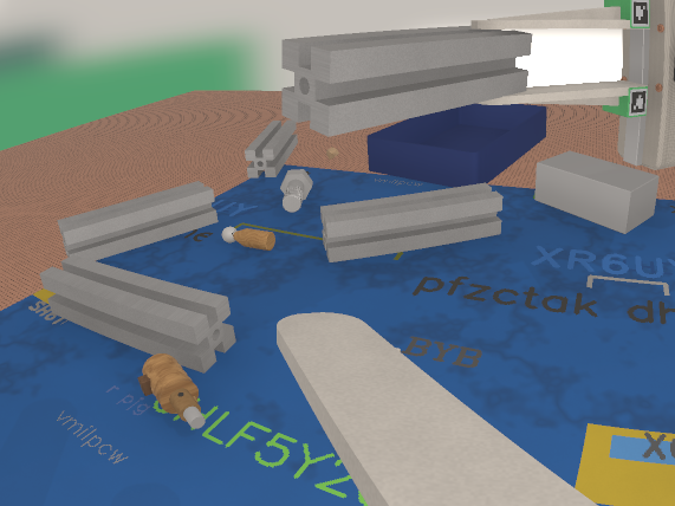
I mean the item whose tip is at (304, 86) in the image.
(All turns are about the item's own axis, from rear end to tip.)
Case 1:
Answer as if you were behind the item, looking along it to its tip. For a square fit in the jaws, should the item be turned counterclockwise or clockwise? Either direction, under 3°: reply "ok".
clockwise
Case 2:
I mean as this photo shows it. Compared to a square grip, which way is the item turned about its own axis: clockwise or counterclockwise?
clockwise
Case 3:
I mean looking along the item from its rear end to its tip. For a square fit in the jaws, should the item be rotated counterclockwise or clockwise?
clockwise
